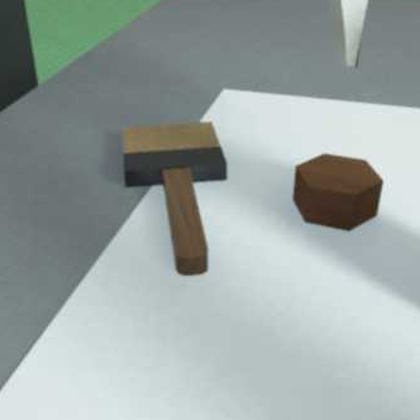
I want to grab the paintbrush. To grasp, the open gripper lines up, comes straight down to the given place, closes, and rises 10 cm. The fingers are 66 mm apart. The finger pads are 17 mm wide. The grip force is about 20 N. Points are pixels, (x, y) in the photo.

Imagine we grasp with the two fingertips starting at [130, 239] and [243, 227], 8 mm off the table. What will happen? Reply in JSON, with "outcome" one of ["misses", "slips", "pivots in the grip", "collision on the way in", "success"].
{"outcome": "success"}
